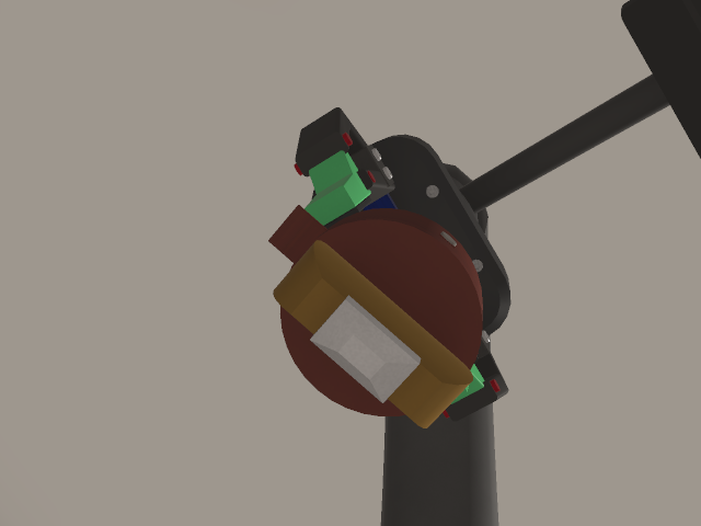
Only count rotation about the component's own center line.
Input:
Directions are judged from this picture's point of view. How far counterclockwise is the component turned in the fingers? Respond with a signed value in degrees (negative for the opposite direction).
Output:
18
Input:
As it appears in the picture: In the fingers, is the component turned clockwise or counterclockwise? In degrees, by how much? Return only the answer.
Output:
Counterclockwise, 18°
